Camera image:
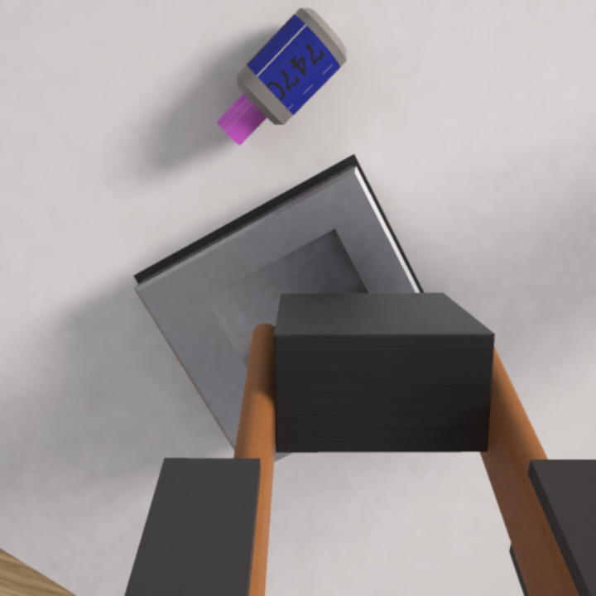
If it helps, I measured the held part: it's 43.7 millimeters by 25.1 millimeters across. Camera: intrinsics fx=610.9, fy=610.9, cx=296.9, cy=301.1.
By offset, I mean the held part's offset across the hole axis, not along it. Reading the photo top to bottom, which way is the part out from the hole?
Toward the bottom

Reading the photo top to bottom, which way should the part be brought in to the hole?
Toward the top

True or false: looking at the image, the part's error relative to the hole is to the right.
True

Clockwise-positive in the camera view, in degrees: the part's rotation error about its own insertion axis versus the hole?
28°

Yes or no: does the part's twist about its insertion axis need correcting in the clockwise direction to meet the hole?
No

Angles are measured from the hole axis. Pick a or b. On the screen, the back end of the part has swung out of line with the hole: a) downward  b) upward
b

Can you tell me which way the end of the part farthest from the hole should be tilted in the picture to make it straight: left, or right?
Right
